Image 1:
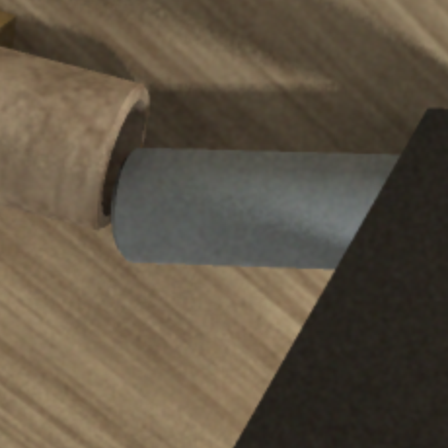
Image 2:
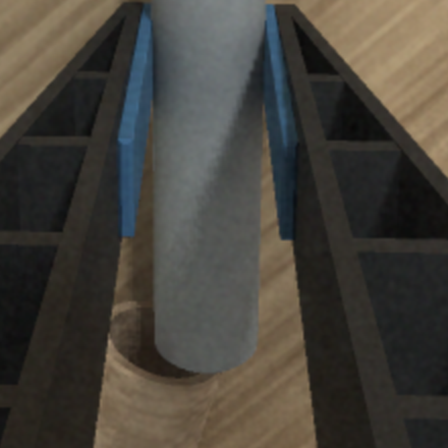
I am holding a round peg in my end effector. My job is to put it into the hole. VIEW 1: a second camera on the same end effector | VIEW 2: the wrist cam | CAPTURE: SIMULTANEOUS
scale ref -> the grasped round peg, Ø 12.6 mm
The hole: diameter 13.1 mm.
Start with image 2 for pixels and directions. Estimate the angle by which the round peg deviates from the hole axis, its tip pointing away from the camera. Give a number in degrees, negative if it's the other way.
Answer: 4
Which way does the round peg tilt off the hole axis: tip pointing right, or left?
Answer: right
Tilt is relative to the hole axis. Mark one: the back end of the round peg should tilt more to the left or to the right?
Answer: right
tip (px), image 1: [130, 204]
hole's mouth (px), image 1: [124, 157]
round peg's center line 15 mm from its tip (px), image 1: [264, 208]
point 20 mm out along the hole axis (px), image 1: [302, 204]
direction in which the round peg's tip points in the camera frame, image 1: [-1.00, -0.02, 0.07]
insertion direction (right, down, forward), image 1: [-0.96, -0.26, -0.06]
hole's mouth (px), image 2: [160, 341]
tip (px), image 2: [206, 343]
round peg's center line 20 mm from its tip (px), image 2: [207, 195]
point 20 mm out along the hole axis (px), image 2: [205, 198]
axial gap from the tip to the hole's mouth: 0.17 cm
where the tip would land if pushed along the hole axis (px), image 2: [202, 354]
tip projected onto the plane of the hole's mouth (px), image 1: [116, 200]
